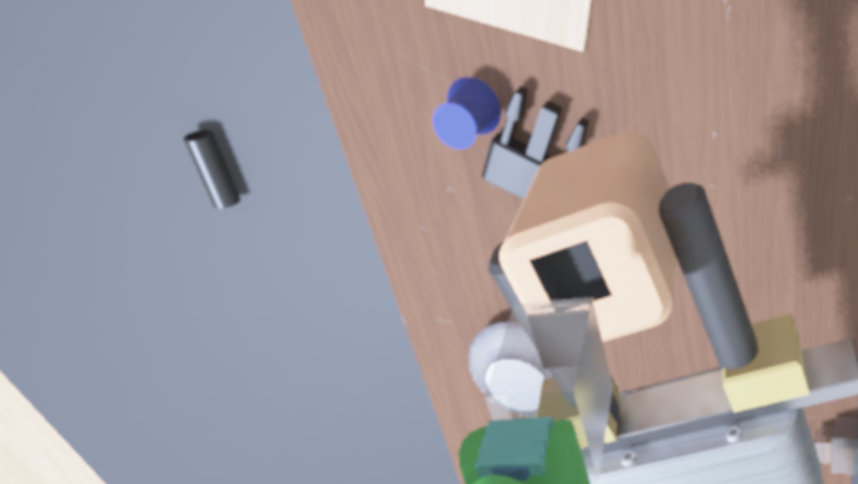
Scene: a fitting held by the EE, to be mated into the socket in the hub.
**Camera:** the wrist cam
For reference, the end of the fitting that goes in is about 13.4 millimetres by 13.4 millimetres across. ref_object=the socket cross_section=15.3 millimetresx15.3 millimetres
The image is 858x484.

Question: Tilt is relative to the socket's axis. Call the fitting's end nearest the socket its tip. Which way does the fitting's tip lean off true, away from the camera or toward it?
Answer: Toward

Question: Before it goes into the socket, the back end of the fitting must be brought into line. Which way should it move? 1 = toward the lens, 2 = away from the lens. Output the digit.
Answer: 1

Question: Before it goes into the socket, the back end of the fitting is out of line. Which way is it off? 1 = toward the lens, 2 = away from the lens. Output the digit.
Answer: 2

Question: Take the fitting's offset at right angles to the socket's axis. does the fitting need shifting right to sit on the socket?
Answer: no

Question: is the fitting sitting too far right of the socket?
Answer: yes

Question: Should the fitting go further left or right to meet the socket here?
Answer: left

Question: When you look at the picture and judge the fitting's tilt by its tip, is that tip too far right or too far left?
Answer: The tip is too far left.

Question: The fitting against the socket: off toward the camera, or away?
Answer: toward the camera

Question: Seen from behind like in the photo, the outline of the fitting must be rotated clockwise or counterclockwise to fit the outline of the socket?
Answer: counterclockwise

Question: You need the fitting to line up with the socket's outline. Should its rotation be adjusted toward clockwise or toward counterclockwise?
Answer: It should be adjusted toward counterclockwise.
